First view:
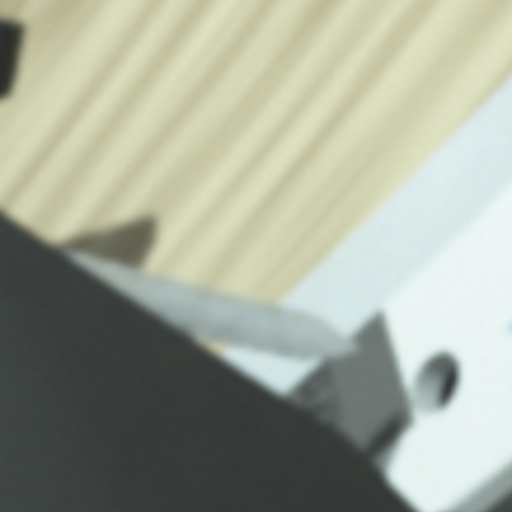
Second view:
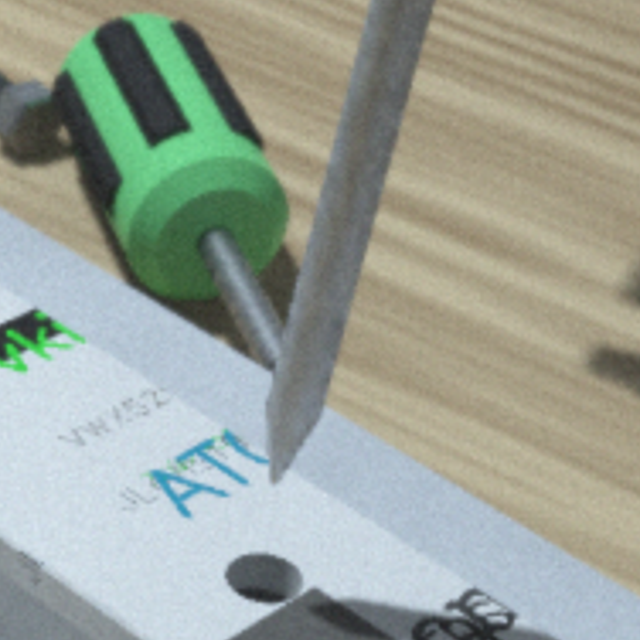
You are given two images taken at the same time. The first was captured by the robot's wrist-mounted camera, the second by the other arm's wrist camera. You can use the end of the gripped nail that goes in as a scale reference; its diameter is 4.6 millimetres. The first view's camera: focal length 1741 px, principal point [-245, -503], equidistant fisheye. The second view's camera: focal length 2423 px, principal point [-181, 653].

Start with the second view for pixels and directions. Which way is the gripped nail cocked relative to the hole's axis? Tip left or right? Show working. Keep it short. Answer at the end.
Tip at [273, 483]
30 mm back along its center line: [365, 139]
If it were straight, that would be at [327, 167]
The difference has a component of 32.8 px right
At about 13.45 px/mm, that's 32.8 / 13.45 = 2.4 mm
Its tail end leans asin(2.4 / 30) = 5° that way, so its tip points left
So: Left
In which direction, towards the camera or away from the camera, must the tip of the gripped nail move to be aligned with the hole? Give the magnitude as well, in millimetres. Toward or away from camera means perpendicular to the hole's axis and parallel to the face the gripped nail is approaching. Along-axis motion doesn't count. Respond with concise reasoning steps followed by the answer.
The second view: tip at [273, 483], hole at [264, 578]
The first view: tip at [354, 347], hole at [435, 383]
Let g be the gap along the axis, d the offset away from the second view's camera, and s the offset to the right in the second view
s ≈ -0.6 mm
In the second view it looks 7.8 mm out along the axis: 0.77 g + 0.63 d = 7.8
In the first view it looks 8.5 mm out along the axis: 0.75 g - 0.66 d + 0.03 s = 8.5
Solving: g = 10.7 mm, d = -0.7 mm
So: 0.7 mm away
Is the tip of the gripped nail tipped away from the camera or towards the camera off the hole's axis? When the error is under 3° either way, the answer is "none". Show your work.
If it were straight, the gripped nail would be seen about 53° from end-on
It's seen about 65° from end-on
Its tail end leans 65 - 53 = 12° away from the camera, so its tip points towards the camera
So: Towards
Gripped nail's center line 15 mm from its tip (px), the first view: [248, 324]
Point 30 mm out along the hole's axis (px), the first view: [199, 296]
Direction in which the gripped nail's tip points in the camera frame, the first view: [0.83, 0.43, 0.36]
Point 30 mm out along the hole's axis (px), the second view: [315, 284]
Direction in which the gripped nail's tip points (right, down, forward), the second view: [-0.14, 0.84, 0.52]
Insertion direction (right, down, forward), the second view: [-0.01, 0.74, 0.67]
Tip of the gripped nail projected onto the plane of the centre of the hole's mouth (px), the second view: [256, 582]
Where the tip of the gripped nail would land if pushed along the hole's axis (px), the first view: [433, 375]
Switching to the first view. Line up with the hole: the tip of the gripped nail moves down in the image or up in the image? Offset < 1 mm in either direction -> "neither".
neither
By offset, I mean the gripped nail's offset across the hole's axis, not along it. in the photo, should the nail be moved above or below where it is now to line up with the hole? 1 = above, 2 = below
2
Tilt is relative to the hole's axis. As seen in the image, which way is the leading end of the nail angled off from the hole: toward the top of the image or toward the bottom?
top
